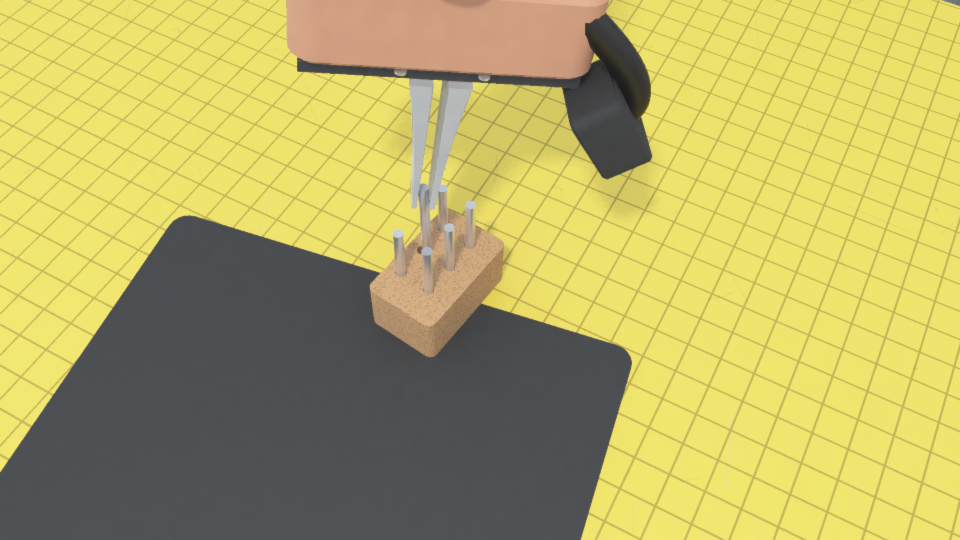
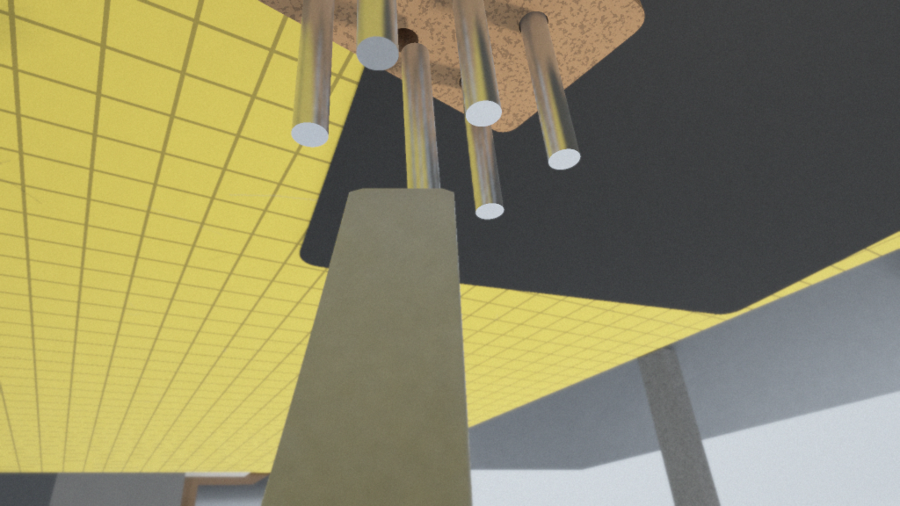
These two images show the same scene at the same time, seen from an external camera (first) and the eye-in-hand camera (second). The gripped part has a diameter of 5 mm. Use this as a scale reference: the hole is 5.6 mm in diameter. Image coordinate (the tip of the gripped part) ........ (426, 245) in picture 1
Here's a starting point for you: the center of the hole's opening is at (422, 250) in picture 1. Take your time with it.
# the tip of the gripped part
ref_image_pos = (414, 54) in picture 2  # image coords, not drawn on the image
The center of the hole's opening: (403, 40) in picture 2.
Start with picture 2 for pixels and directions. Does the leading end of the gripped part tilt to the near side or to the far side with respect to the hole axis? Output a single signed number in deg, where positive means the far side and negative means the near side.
-1
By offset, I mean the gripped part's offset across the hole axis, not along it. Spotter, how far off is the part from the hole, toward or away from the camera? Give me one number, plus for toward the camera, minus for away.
+2.3 mm
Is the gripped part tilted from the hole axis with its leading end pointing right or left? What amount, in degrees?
0°
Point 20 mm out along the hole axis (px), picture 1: (421, 226)
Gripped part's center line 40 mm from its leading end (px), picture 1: (423, 194)
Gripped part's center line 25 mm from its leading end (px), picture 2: (422, 165)
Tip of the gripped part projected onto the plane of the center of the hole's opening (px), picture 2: (413, 30)
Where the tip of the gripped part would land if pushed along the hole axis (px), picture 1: (427, 253)
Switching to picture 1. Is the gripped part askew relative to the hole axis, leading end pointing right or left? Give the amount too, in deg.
Right, 1°
